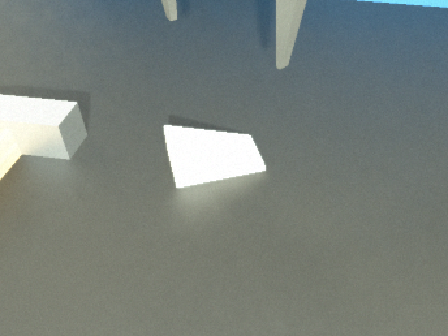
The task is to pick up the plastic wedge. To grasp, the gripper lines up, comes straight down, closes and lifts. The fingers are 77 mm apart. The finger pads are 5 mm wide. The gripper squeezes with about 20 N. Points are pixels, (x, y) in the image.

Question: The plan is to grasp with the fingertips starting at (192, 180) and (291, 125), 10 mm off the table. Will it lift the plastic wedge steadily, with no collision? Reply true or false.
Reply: false
